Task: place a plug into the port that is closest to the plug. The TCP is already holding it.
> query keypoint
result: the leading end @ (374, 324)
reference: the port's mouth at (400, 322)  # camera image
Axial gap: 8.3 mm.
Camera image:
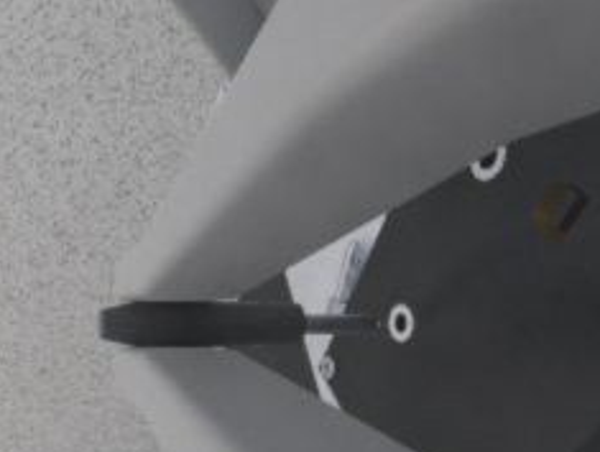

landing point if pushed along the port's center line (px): (409, 324)

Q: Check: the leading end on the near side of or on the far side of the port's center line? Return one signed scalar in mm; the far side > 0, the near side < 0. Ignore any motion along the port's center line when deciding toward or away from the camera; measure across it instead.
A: -3.0

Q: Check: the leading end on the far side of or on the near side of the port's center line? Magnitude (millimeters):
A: near side, 3.0 mm
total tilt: 0.0 degrees
